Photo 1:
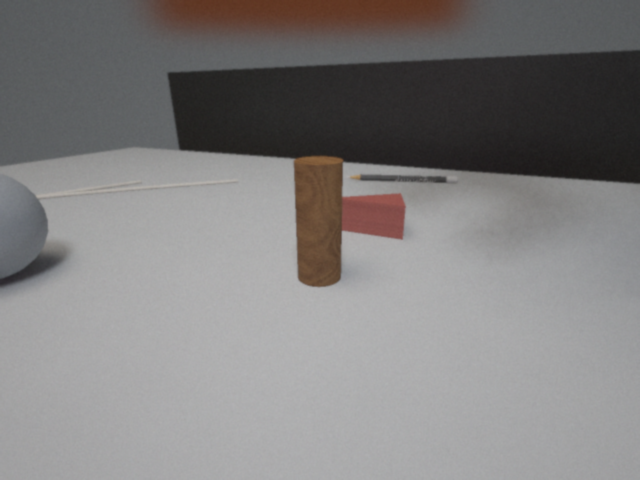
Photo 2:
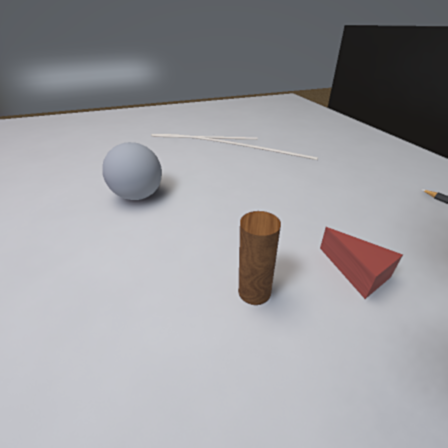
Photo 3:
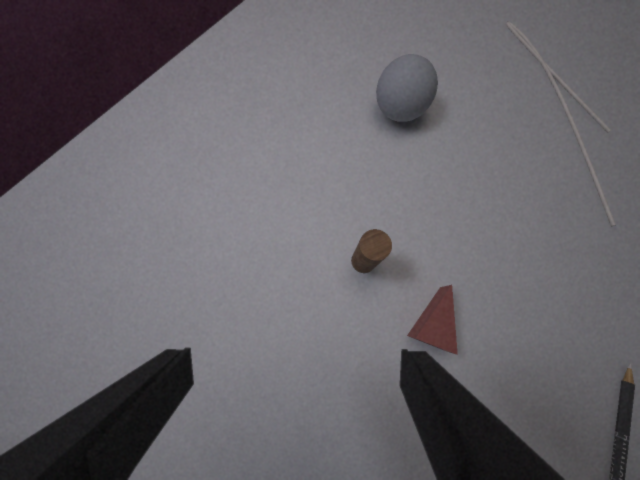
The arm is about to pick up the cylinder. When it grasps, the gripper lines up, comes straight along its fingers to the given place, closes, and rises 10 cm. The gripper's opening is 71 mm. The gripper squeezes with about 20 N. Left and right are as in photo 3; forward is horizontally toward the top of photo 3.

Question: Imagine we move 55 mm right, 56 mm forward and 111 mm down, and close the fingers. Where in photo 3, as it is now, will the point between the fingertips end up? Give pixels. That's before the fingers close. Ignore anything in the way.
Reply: (380, 263)

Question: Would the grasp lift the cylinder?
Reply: No.

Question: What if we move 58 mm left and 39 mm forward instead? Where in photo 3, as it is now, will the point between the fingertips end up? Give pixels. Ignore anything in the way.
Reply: (147, 256)

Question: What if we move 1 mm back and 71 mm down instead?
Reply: (308, 344)

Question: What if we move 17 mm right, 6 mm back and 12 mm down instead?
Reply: (344, 378)

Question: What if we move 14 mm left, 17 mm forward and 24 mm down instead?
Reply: (270, 313)
